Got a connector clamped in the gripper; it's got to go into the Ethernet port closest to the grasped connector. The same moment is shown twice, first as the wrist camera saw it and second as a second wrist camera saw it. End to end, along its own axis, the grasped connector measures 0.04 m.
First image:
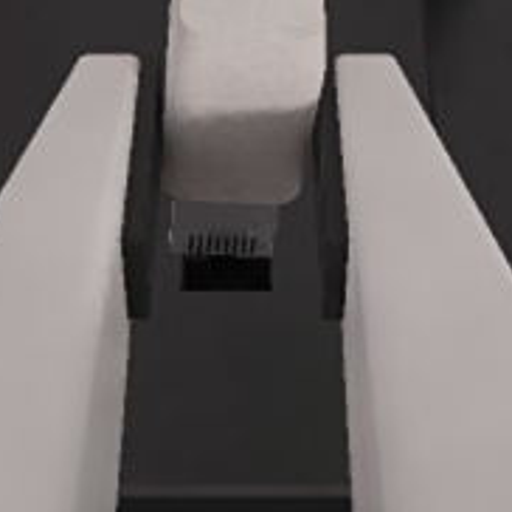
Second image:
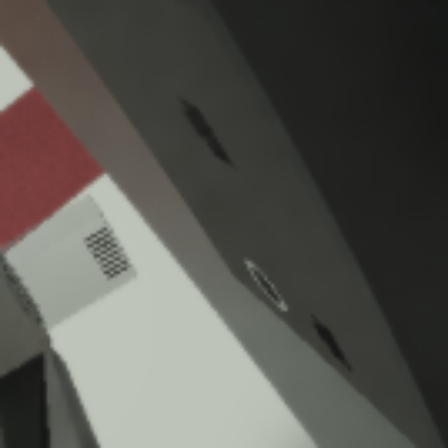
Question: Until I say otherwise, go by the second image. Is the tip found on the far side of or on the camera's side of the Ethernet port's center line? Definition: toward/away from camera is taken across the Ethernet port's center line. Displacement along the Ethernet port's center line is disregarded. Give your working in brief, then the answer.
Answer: The second image: tip at (114, 234), Ethernet port at (206, 132)
The first image: tip at (220, 231), Ethernet port at (226, 267)
Let g be the gap along the axis, d the offset away from the second image's camera, and s the offset downward in the second image
s ≈ 3.1 mm
In the second image it looks 18.8 mm out along the axis: 0.98 g + 0.2 d = 18.8
In the first image it looks 4.1 mm out along the axis: 0.45 g + 0.78 d - 0.43 s = 4.1
Solving: g = 20.1 mm, d = -4.6 mm
=> Camera's side
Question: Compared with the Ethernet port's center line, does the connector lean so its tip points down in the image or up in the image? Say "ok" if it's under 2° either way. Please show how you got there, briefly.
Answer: Tip at (114, 234)
10 mm back along its center line: (52, 271)
If it were straight, that would be at (58, 279)
The difference has a component of 9.6 px up in the image
At about 7.21 px/mm, that's 9.6 / 7.21 = 1.3 mm
Its back end leans asin(1.3 / 10) = 7° that way, so its tip points down in the image
=> Down
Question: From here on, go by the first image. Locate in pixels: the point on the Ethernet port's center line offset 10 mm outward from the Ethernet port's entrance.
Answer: (225, 230)
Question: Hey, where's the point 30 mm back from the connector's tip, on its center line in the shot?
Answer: (243, 59)
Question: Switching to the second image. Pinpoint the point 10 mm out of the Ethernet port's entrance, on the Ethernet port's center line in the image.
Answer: (153, 174)
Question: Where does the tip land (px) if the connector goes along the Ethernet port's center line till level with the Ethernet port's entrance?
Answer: (225, 145)
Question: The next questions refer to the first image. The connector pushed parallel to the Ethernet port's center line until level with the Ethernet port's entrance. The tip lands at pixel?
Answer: (223, 305)
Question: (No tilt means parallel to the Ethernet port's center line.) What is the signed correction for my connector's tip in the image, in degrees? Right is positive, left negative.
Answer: 6°
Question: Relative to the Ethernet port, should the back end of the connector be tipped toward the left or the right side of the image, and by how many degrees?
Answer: Toward the left side, 6 degrees
